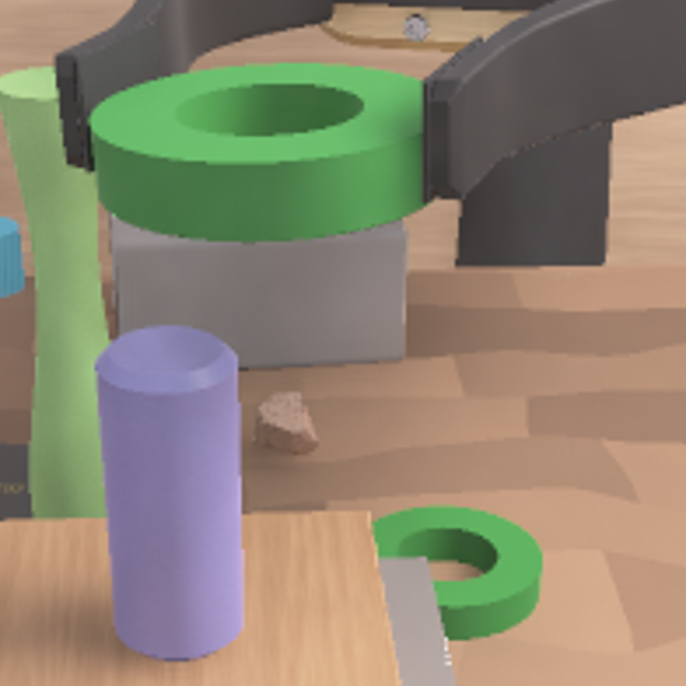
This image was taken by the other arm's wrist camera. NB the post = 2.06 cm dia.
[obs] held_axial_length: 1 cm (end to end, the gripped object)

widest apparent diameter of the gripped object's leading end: 350 px
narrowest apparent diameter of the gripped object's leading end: 109 px

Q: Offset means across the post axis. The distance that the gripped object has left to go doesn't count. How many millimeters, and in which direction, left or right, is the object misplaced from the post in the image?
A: 15.4 mm, right

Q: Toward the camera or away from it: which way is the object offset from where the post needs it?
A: Toward
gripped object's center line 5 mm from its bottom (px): x=271, y=145
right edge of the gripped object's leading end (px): x=446, y=173
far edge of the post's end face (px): x=166, y=325
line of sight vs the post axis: 65°
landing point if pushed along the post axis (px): x=275, y=373

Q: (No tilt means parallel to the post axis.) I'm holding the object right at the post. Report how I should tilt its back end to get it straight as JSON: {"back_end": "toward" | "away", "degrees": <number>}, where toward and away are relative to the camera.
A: {"back_end": "toward", "degrees": 2}
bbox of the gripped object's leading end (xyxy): [98, 132, 448, 243]
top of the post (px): x=165, y=349
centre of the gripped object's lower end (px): x=273, y=182
